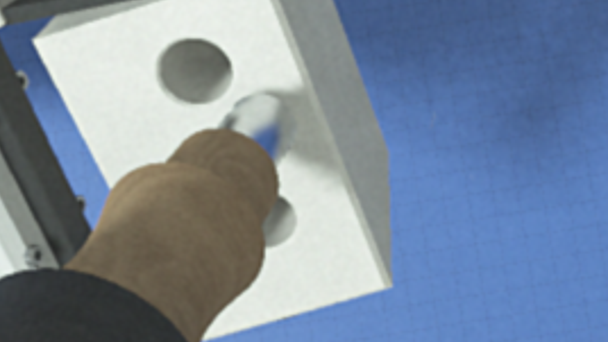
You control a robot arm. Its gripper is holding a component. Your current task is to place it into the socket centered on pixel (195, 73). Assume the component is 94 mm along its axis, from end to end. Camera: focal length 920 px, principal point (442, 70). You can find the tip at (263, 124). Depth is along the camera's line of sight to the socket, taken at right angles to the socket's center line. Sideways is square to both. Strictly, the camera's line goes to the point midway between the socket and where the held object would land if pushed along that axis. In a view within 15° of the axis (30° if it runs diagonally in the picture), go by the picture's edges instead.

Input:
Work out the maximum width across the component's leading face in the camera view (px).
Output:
67 px
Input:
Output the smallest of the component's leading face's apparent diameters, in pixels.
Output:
56 px
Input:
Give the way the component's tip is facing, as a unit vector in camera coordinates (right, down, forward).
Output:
[0.15, -0.40, 0.91]
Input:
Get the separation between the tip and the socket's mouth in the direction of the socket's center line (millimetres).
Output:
2.1 mm
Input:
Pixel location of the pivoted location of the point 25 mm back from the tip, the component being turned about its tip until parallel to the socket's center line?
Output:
(246, 193)
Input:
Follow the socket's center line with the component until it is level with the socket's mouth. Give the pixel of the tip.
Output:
(265, 119)
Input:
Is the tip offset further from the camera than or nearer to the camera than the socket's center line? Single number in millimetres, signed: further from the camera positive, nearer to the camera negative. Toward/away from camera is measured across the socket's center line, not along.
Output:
+4.7
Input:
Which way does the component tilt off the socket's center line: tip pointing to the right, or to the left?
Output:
Right
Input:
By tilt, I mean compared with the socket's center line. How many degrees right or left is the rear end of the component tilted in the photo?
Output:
11° left.
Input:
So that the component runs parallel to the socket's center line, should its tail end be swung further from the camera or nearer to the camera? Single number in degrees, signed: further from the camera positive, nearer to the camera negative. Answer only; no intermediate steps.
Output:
-5
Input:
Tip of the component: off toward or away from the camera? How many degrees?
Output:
Toward, 5°
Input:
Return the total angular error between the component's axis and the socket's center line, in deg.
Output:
12 degrees
